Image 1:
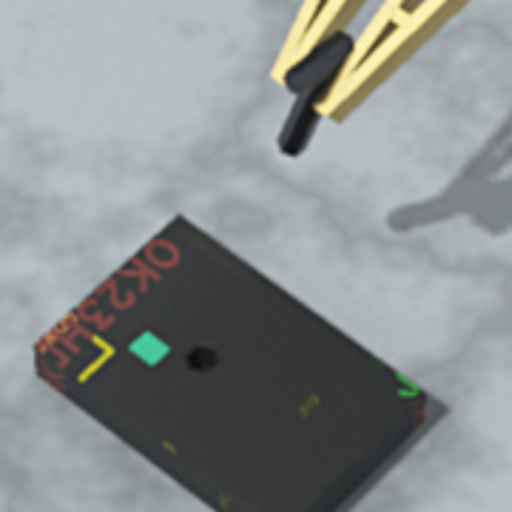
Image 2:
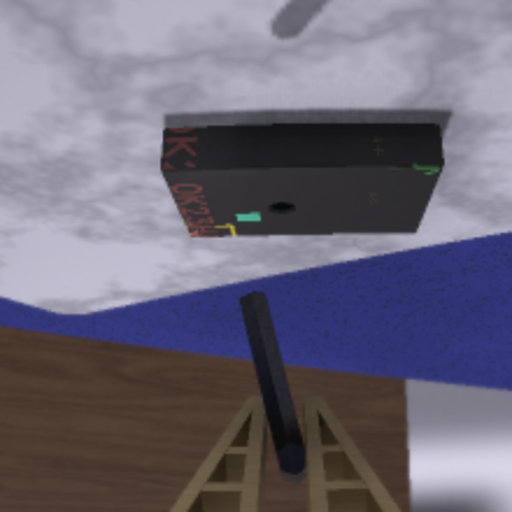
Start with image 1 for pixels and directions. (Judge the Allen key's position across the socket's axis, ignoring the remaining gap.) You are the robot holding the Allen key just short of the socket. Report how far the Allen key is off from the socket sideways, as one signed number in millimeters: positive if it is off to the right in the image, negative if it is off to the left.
+15.8 mm
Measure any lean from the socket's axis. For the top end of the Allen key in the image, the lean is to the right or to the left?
right
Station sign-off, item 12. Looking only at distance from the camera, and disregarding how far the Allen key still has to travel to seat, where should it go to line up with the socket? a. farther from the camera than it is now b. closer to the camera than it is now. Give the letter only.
b
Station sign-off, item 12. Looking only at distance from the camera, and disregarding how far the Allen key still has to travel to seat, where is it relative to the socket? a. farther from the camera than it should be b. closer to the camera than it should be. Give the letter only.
a
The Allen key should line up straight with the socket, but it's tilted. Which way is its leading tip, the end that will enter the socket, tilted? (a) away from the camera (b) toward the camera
a
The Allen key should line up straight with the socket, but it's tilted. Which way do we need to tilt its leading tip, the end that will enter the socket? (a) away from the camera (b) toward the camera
b
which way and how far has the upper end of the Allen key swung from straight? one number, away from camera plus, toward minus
-4.4°
